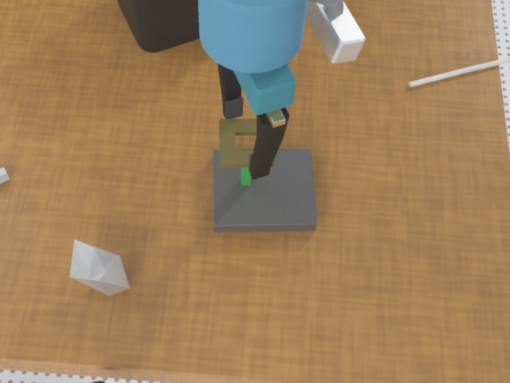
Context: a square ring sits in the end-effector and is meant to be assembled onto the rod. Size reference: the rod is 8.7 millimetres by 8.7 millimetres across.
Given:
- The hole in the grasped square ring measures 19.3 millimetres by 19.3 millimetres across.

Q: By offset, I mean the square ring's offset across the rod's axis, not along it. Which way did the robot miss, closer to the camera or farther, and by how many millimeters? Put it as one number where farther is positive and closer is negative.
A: +2.0 mm
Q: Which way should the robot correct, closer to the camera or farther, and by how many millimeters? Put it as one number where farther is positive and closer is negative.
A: -2.0 mm
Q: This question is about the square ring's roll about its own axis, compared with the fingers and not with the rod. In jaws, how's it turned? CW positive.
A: +19°
